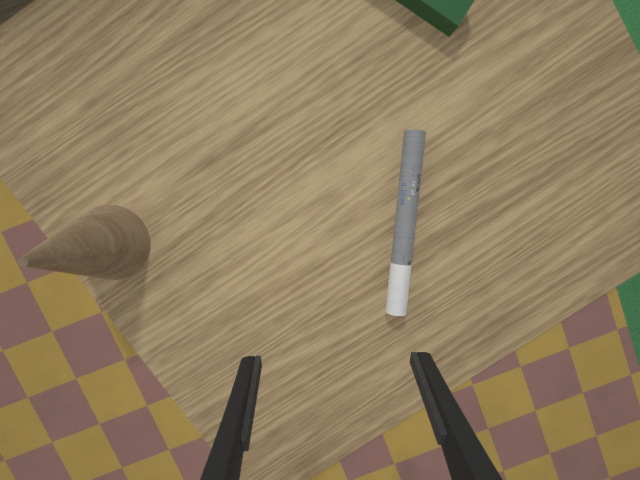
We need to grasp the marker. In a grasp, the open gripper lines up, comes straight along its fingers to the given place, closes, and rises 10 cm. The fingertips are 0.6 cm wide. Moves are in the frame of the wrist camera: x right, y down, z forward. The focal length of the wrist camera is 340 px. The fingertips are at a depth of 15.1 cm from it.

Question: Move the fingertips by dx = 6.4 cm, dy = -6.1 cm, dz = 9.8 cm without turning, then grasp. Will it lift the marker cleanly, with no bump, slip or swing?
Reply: No.
